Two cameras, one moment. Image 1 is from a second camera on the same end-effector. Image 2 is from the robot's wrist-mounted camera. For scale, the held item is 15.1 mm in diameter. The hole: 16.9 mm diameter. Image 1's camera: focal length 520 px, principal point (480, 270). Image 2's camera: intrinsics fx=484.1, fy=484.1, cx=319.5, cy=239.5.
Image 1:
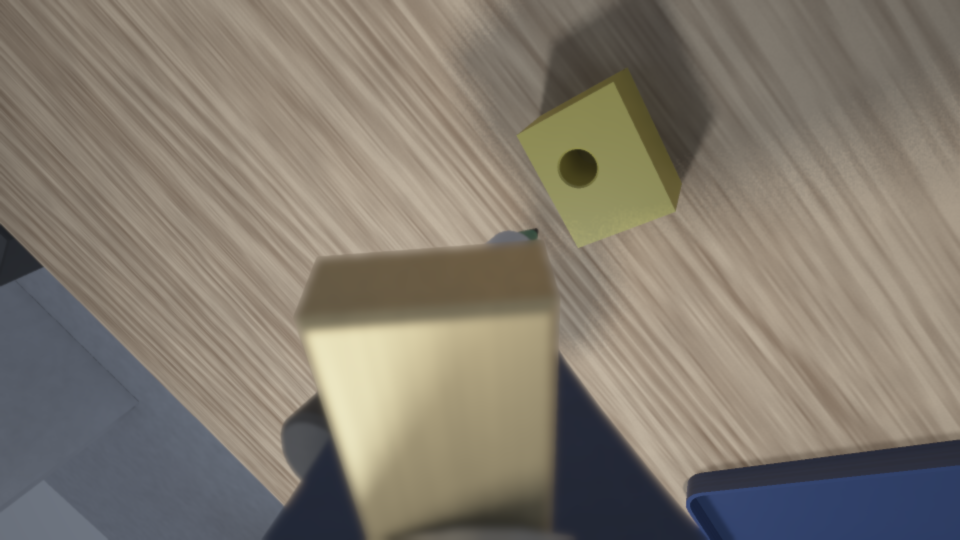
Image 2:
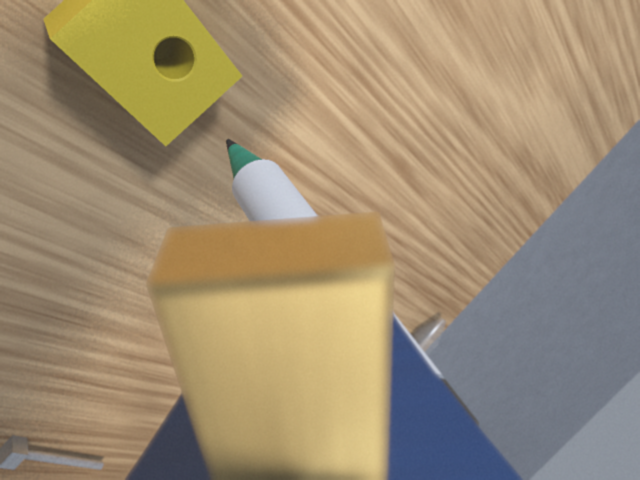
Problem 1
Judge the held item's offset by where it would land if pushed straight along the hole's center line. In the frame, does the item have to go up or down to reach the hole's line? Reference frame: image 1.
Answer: It has to go down in the frame.
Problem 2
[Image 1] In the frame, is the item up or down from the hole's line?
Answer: It's up from the line in the frame.
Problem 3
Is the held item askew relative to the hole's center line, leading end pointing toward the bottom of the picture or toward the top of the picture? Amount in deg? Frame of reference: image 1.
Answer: 7° down
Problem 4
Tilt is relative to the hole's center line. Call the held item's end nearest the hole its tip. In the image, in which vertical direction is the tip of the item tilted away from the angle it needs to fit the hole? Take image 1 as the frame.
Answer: Down
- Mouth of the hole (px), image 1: (577, 168)
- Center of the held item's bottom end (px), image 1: (536, 230)
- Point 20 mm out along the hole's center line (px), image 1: (566, 184)
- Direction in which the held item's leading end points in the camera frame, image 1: [0.38, -0.37, 0.85]
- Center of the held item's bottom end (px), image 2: (228, 140)
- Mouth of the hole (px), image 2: (174, 59)
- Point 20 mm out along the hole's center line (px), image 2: (188, 73)
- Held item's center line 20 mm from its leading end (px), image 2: (252, 175)
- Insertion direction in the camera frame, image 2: [-0.47, -0.53, 0.70]
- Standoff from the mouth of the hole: 75 mm
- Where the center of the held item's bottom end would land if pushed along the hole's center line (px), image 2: (167, 72)
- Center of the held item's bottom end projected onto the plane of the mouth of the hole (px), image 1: (587, 158)
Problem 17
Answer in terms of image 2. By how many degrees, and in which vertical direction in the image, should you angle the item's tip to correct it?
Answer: 7° down
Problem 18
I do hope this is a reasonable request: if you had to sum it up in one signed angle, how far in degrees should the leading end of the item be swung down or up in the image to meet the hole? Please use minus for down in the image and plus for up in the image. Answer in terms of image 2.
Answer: -7°
